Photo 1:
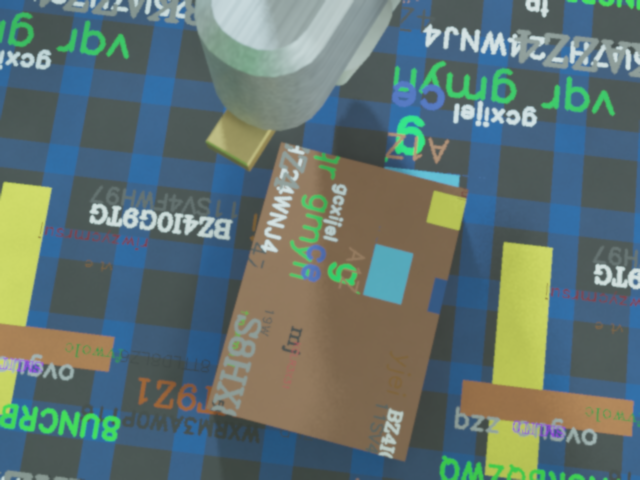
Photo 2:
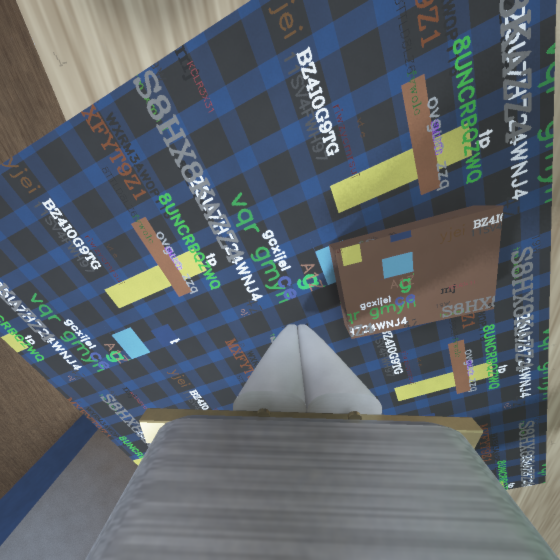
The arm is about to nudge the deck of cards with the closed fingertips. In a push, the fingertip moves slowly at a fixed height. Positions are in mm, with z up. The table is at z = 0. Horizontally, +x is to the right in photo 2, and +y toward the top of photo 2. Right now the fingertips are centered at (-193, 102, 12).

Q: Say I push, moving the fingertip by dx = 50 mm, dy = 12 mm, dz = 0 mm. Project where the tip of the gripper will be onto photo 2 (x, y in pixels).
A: (367, 316)

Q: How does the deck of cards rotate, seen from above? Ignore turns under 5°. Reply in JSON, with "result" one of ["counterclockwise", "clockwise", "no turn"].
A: {"result": "counterclockwise"}

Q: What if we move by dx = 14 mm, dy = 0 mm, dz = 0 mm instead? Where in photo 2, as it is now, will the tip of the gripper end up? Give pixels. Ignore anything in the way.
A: (315, 329)
